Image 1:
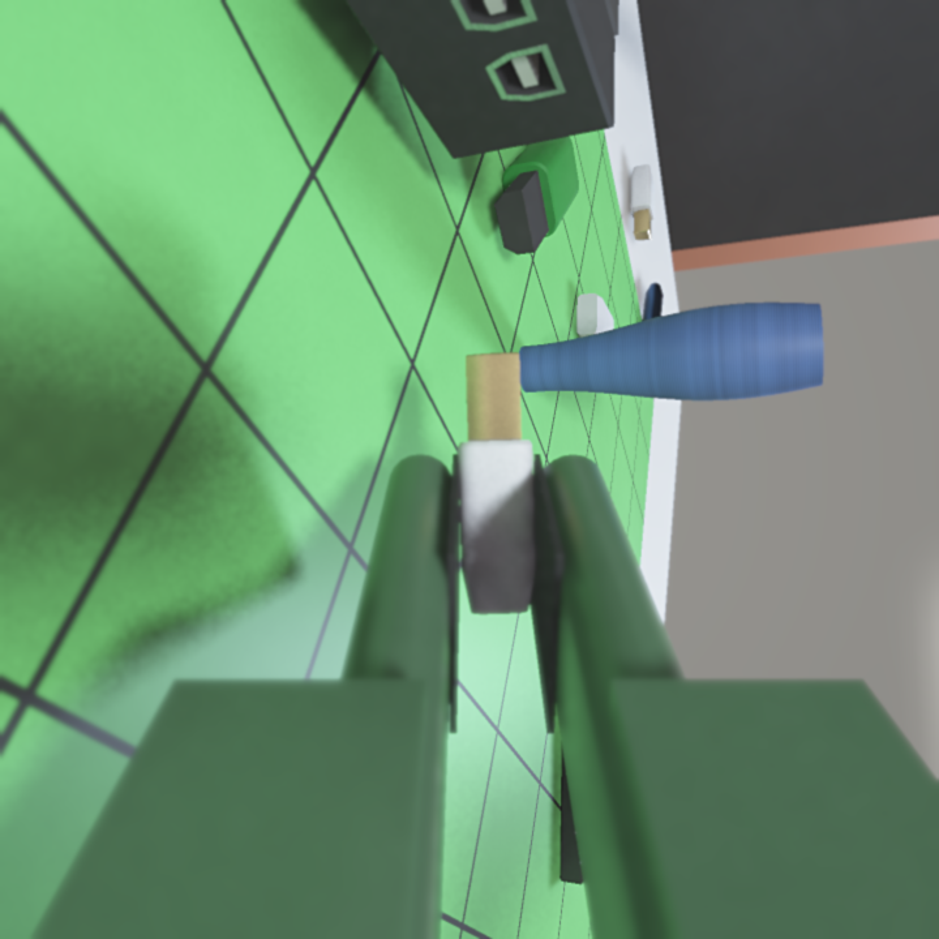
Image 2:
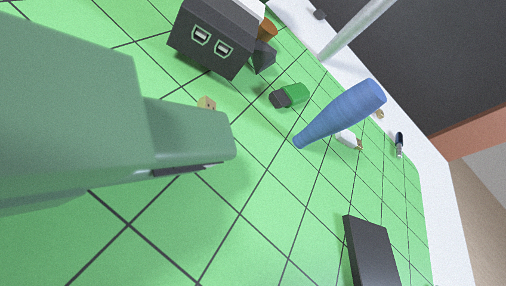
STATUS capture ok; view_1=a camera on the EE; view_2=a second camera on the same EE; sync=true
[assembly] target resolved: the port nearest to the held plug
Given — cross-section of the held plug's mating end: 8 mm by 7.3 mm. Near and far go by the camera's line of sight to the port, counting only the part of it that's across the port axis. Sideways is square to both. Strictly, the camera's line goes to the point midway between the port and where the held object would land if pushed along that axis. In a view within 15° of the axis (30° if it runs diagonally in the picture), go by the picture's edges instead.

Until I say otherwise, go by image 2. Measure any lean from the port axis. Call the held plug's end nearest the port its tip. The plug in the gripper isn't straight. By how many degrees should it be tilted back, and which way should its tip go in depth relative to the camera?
4°, tip away from the camera
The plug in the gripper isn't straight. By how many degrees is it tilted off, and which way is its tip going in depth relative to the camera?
4°, tip toward the camera
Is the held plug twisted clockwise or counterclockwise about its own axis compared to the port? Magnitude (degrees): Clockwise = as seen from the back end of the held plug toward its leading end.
22 degrees clockwise
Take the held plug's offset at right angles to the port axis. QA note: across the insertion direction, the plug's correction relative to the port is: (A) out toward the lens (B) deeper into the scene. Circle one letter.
A
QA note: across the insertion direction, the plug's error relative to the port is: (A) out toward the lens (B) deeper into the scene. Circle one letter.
B
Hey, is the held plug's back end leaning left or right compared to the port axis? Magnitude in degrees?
12 degrees right
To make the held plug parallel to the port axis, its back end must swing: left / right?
Left
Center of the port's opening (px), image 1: (524, 76)
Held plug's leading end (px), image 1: (491, 356)
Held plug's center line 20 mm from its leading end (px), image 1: (495, 498)
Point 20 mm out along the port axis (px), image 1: (520, 197)
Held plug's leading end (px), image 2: (205, 101)
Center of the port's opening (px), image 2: (222, 49)
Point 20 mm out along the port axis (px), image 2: (216, 69)
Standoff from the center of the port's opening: 44.0 mm
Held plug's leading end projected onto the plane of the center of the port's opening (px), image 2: (220, 54)
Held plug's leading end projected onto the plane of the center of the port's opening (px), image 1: (502, 81)
